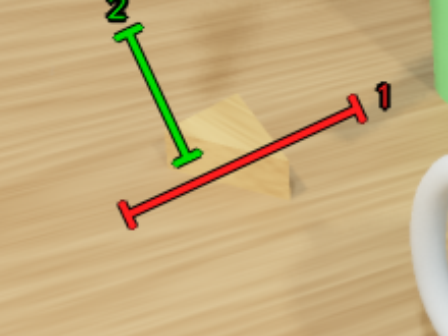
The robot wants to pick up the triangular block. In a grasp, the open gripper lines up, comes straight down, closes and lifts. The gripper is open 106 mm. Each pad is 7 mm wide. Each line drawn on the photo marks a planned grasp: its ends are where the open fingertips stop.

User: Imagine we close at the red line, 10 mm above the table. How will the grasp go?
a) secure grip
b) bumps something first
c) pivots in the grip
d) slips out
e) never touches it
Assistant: a
